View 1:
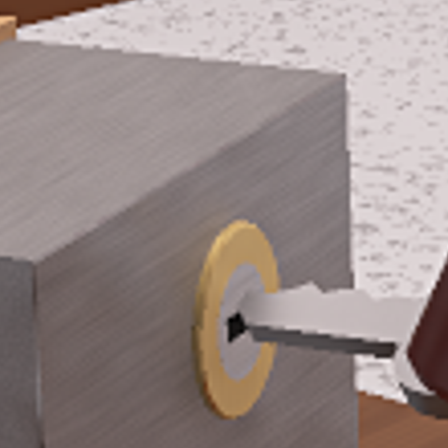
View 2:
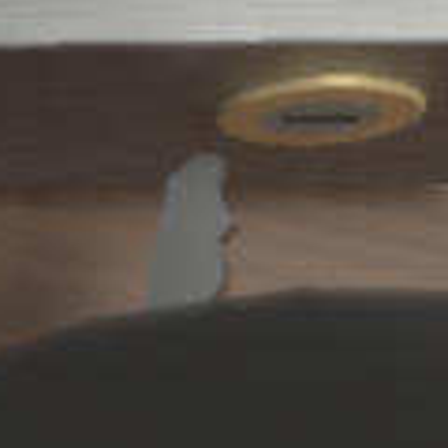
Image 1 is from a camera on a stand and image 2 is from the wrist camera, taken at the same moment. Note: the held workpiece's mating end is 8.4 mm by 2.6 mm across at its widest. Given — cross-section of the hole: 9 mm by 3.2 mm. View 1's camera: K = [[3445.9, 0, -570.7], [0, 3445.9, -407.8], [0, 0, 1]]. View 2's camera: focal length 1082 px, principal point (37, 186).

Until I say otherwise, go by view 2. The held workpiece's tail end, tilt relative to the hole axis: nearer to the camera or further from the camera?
nearer

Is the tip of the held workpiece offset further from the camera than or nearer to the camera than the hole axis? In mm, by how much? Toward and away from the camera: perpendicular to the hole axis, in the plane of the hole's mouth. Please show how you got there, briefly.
View 2: leading end at (211, 159), hole at (318, 118)
View 1: leading end at (245, 306), hole at (242, 321)
Let g be the gap along the axis, d the offset away from view 2's camera, and s the offset to the right in view 2
s ≈ -12.3 mm
In view 2 it looks 3.7 mm out along the axis: 0.96 g + 0.28 d + 0.01 s = 3.7
In view 1 it looks -1.8 mm across the axis (down is positive): 0.86 d - 0.5 s = -1.8
Solving: g = 6.7 mm, d = -9.2 mm
=> 9.2 mm nearer

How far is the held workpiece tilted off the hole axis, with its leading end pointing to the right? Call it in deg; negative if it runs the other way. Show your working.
Leading end at (211, 159)
10 mm back along its center line: (197, 244)
If it were straight, that would be at (214, 247)
The difference has a component of 16.7 px to the left
At about 9.21 px/mm, that's 16.7 / 9.21 = 1.8 mm
Its tail end leans asin(1.8 / 10) = 10° that way, so its leading end points to the right
=> 10

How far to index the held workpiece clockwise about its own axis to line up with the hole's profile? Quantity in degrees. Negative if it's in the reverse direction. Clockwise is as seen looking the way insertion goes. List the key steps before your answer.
Across its leading end, its midline runs from (201, 159) to (222, 160)
Matched to the hole, that would run from (200, 157) to (222, 161)
So it's rolled about 24° anticlockwise
=> 24
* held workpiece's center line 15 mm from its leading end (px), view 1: (353, 320)
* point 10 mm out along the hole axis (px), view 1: (319, 333)
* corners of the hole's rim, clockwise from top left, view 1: (226, 319), (256, 298), (257, 323), (227, 344)
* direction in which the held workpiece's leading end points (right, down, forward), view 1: [-0.65, 0.05, 0.75]
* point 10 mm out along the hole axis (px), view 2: (323, 200)
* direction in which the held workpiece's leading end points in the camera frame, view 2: [0.21, -0.93, 0.31]
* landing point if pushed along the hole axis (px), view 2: (209, 102)
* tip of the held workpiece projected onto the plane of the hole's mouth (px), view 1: (193, 298)

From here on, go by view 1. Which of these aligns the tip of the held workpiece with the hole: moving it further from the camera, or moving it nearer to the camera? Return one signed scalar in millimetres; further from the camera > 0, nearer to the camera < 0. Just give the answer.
15.3

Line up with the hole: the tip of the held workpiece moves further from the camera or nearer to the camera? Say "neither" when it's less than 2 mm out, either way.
further

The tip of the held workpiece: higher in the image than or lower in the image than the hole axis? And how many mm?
1.8 mm higher
